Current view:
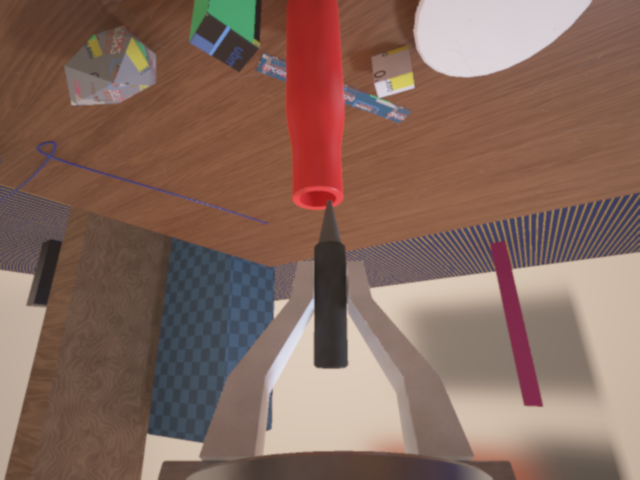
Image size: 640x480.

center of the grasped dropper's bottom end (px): [329, 200]
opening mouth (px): [317, 199]
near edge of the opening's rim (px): [317, 190]
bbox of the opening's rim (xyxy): [299, 190, 336, 207]
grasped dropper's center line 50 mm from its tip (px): [330, 307]
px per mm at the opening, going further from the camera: 0.9
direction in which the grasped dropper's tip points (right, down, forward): [0.00, -0.96, 0.29]
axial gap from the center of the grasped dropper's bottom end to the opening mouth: 0.0034 m
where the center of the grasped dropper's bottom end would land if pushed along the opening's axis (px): [329, 194]
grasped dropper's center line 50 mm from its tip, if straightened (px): [333, 307]

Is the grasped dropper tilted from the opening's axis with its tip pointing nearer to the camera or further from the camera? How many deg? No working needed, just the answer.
nearer, 2.4°

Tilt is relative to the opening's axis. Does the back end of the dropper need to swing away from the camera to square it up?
No

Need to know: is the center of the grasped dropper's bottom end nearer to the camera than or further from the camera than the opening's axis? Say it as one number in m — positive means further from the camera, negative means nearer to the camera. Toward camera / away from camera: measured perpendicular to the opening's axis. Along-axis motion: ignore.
-0.0047

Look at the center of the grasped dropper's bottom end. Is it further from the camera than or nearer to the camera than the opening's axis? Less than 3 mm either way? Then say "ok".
nearer

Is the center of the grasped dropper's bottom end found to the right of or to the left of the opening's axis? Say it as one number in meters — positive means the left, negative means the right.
-0.0056

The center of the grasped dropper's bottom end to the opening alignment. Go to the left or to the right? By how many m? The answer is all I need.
left, 0.0056 m

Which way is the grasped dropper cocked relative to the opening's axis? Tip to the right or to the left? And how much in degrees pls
right, 1.7°

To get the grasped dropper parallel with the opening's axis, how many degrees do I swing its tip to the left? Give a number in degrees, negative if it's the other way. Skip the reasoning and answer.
1.7
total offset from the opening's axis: 0.0073 m
